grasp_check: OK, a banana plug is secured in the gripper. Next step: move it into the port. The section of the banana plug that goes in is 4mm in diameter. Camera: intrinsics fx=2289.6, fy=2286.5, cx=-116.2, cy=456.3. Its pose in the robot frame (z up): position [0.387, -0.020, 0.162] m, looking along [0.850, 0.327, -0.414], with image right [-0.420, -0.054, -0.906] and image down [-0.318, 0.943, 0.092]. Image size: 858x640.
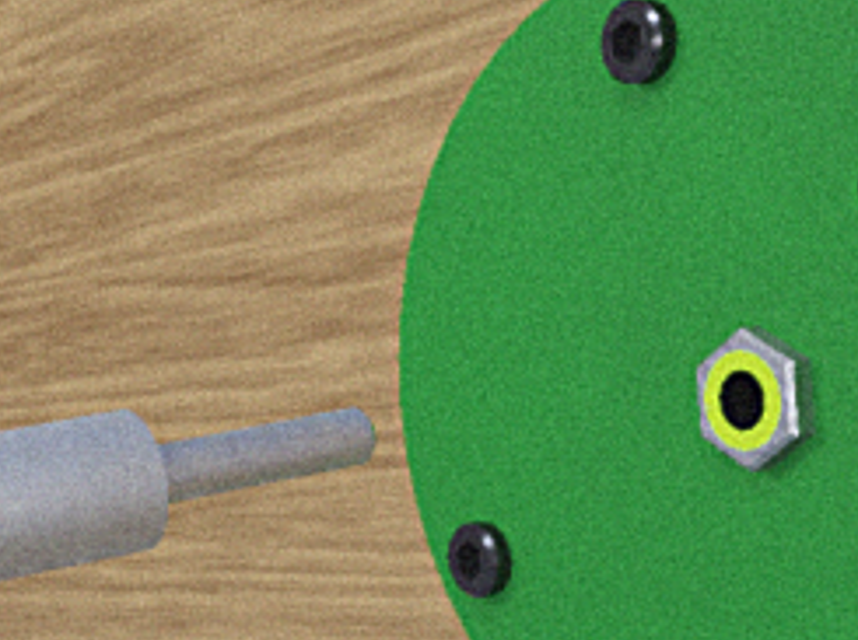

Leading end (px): [364, 434]
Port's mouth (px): [742, 400]
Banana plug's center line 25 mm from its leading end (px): [38, 498]
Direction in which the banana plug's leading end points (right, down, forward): [0.92, -0.17, 0.34]
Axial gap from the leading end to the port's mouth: 0.0368 m
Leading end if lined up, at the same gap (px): [347, 443]
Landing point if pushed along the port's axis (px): [762, 391]
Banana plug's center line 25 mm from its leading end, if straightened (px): [48, 468]
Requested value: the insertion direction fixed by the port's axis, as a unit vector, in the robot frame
[0.00, 0.00, -1.00]
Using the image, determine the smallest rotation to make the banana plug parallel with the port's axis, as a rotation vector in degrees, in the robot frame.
[6, -3, 0]
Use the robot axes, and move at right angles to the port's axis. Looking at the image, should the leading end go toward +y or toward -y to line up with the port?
+y
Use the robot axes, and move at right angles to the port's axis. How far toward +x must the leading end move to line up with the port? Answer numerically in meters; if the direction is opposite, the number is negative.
0.0018
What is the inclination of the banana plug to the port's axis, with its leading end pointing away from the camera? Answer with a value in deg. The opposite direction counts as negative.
-4
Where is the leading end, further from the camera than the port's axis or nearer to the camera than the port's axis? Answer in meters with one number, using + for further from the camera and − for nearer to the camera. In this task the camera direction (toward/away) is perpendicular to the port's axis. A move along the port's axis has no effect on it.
-0.0021
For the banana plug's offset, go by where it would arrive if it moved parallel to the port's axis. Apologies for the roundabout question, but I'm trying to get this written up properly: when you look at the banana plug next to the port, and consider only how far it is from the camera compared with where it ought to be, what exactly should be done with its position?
Move it farther from the camera
